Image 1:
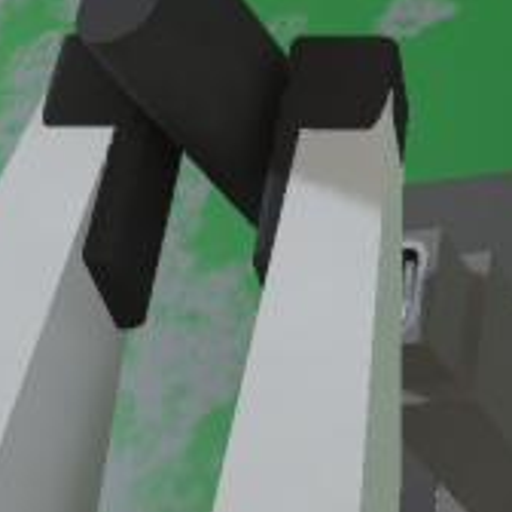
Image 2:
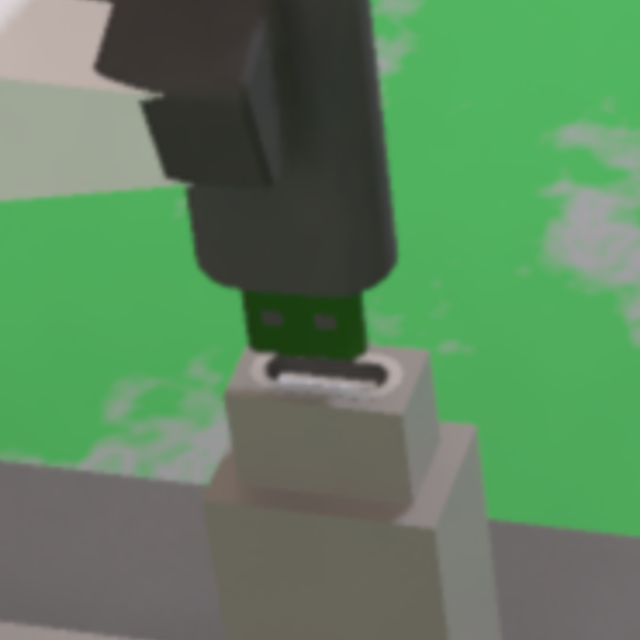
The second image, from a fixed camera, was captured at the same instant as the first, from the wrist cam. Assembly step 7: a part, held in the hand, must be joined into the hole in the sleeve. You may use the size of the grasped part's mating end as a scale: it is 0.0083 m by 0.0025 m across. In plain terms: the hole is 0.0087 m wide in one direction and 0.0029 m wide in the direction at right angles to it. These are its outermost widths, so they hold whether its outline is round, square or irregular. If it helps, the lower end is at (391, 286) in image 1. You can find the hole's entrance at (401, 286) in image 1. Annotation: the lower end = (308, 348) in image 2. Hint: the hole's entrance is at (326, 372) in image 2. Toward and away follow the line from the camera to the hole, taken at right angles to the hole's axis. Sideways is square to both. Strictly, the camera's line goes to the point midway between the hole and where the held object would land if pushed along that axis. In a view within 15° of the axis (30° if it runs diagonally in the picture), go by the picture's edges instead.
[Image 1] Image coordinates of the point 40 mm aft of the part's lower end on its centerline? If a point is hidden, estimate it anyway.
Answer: (162, 14)
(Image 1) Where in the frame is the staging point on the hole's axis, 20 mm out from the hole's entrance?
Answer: (311, 167)
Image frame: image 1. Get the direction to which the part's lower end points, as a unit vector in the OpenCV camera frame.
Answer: [0.31, 0.57, 0.76]
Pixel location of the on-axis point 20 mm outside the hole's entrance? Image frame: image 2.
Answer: (291, 131)
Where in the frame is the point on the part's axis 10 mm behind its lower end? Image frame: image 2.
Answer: (292, 226)
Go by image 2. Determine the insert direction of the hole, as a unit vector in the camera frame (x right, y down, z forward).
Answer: [0.12, 0.78, 0.61]
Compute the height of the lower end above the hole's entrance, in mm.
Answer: 2 mm
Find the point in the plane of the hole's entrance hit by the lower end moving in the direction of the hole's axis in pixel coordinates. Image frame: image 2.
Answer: (311, 369)
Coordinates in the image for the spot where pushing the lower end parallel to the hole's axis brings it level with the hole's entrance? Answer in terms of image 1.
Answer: (399, 296)
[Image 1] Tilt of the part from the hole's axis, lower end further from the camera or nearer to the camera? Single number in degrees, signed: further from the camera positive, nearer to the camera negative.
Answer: -1
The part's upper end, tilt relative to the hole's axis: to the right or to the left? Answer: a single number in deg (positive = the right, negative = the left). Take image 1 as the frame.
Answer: -2
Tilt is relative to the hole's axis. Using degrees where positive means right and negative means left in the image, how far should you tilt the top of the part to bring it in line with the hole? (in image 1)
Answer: 2°
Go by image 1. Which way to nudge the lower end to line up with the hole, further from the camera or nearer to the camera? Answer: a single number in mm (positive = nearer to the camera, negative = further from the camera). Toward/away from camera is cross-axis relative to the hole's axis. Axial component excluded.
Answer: -1
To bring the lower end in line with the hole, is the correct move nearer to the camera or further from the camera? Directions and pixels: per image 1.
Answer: Further
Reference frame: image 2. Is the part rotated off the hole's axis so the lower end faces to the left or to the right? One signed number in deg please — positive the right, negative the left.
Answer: -1
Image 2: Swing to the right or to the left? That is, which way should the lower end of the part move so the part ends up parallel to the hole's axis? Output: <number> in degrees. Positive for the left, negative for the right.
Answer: -1
